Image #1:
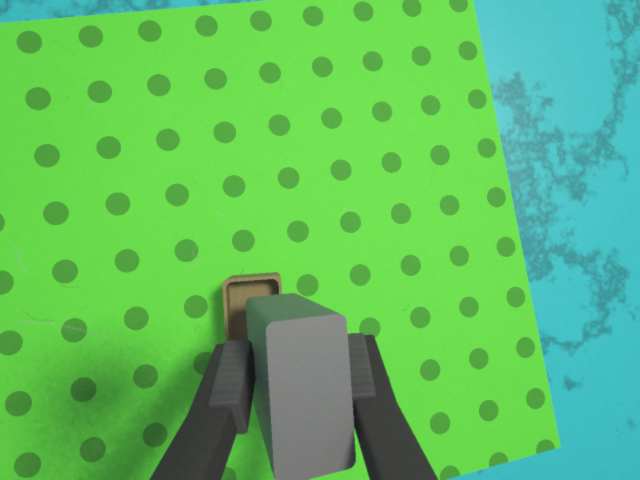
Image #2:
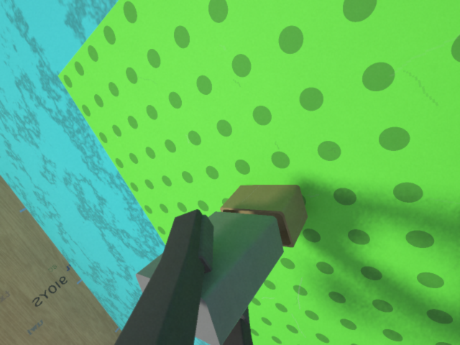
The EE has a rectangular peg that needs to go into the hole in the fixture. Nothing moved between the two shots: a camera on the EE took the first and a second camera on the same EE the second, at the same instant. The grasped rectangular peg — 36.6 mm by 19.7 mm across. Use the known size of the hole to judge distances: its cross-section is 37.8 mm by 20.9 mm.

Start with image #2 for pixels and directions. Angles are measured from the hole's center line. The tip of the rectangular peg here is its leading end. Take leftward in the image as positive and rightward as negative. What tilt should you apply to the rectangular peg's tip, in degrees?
6°
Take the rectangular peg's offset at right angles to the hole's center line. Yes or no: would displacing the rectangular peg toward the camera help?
No
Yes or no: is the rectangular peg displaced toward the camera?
Yes
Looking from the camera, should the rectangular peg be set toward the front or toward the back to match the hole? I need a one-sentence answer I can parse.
It should be set toward the back.
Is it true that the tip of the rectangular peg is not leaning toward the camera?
Yes
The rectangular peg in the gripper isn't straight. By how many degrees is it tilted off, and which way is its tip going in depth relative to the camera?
7°, tip away from the camera
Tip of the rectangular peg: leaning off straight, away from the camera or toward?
Away
